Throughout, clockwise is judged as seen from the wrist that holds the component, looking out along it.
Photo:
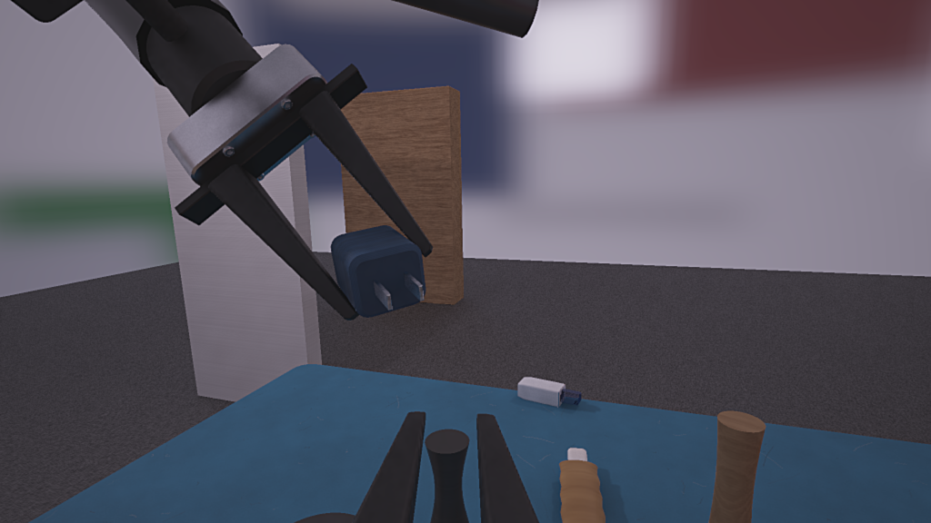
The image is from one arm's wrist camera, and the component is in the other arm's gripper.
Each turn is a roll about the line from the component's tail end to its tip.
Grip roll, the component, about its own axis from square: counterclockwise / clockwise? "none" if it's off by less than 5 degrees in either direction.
Counterclockwise

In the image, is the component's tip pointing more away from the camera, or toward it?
Toward

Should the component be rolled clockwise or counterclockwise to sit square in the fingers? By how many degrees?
Clockwise, 31 degrees
